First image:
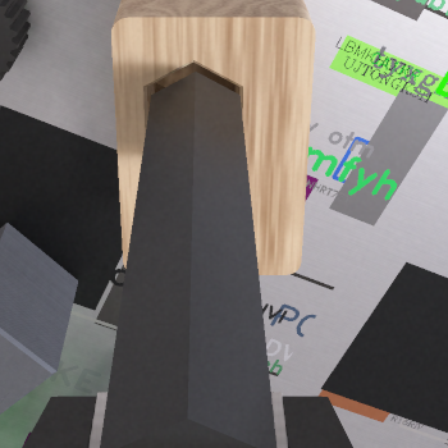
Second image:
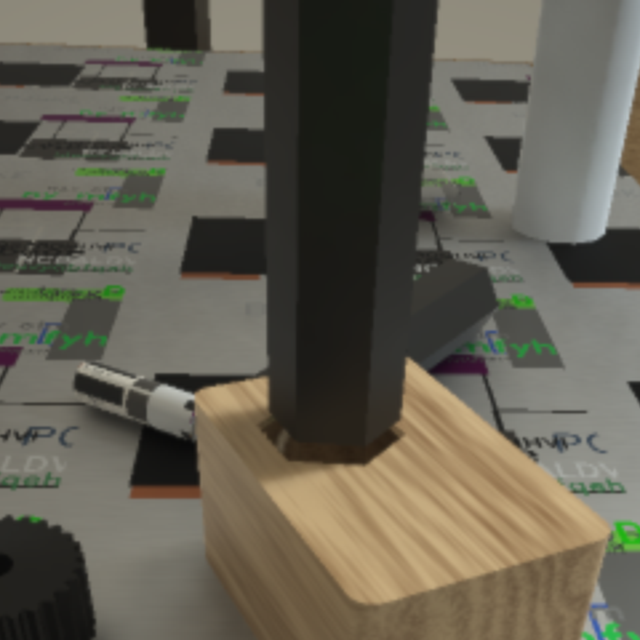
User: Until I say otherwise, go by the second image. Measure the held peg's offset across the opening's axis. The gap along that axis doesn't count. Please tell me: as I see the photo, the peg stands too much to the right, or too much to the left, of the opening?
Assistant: Too much to the right

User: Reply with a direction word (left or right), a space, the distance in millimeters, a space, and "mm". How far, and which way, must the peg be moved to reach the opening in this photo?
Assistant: left 0.7 mm

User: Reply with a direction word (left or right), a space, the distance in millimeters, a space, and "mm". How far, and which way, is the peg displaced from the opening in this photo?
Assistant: right 0.7 mm
